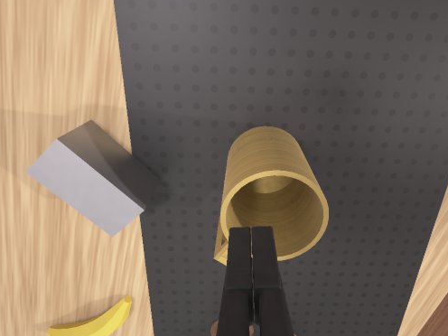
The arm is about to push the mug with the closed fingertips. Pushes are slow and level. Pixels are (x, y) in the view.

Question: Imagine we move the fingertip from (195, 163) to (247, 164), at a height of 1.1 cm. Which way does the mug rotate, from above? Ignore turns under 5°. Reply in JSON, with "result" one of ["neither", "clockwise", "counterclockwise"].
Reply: {"result": "clockwise"}
